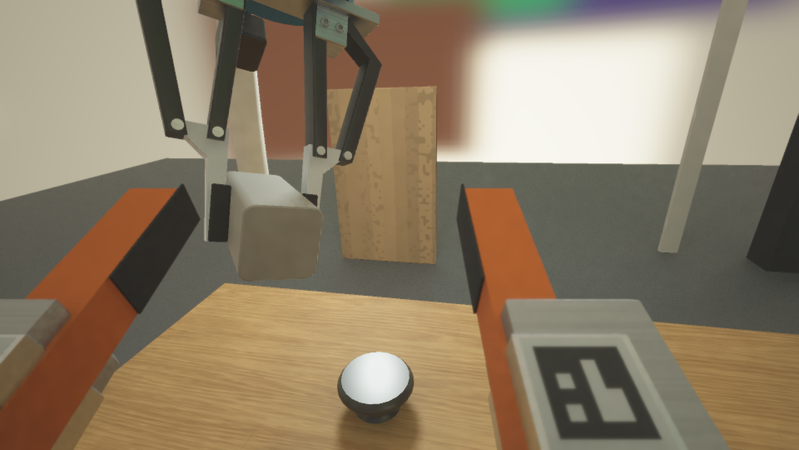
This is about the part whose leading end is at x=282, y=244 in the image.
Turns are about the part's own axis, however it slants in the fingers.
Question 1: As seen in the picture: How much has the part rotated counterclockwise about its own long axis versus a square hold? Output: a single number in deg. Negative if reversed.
+2
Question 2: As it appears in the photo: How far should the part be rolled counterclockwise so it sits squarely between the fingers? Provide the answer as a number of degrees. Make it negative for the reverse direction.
-2
